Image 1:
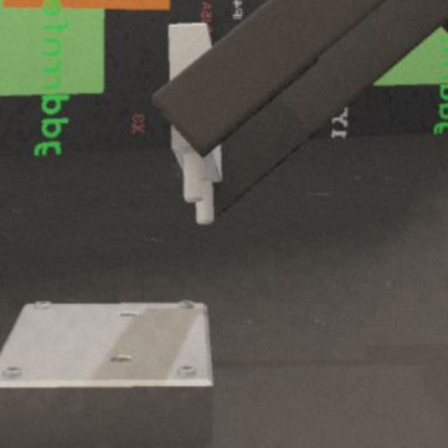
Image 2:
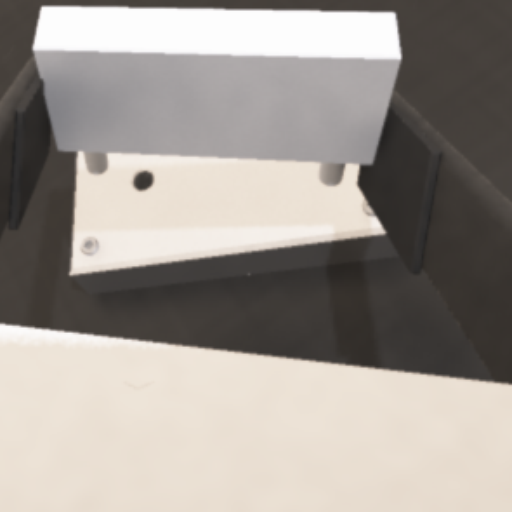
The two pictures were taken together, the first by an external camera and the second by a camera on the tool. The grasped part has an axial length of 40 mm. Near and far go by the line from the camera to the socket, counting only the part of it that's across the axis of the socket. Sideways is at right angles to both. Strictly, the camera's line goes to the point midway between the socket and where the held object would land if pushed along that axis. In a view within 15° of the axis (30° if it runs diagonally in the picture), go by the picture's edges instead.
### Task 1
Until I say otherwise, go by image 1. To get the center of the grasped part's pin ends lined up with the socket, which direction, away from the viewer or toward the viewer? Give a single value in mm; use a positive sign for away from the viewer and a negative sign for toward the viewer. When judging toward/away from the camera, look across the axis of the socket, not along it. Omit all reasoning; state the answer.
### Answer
-3
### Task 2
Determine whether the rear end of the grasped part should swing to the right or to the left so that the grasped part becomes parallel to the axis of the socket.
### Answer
Right
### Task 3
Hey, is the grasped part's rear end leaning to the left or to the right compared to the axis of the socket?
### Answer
Left
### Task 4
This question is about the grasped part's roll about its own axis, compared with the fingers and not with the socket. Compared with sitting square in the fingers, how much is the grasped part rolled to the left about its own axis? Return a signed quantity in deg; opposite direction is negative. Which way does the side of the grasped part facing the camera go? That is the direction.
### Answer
0.3
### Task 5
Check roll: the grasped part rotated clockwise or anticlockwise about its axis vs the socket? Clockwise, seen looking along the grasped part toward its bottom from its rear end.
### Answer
Clockwise
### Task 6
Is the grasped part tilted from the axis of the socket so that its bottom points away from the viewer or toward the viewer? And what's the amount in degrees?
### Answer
16.5 degrees toward
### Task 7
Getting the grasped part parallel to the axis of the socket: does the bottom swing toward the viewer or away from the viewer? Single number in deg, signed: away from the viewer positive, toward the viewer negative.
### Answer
16.5
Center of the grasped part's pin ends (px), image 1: (200, 213)
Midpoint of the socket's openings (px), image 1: (124, 334)
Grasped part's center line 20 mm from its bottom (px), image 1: (197, 132)
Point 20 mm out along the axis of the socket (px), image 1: (125, 252)
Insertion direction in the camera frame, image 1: [-0.02, 1.00, 0.07]
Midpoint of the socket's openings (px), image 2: (232, 164)
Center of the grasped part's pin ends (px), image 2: (211, 172)
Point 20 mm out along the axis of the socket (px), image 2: (207, 119)
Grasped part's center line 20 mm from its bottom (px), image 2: (211, 109)
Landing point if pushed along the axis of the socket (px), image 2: (250, 237)
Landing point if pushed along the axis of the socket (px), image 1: (198, 331)
